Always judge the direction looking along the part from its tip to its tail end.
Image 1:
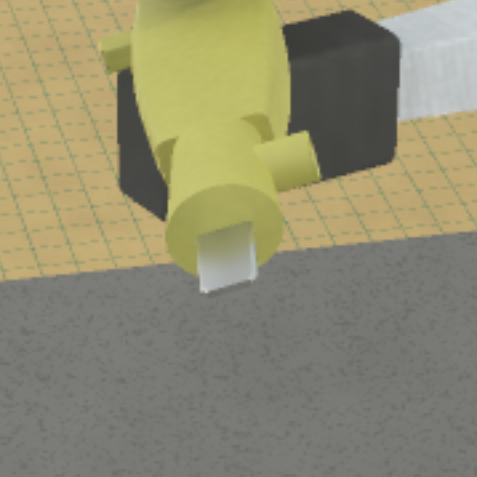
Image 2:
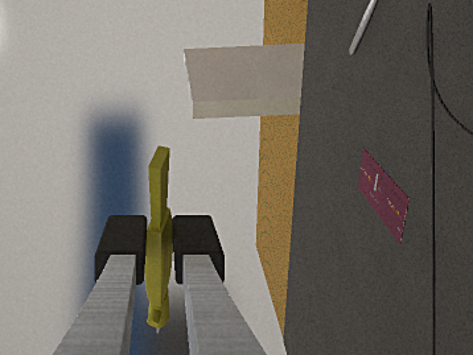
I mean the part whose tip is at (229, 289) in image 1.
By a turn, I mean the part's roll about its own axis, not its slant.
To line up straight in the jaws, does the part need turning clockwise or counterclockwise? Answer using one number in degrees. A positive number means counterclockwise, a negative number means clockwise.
-18
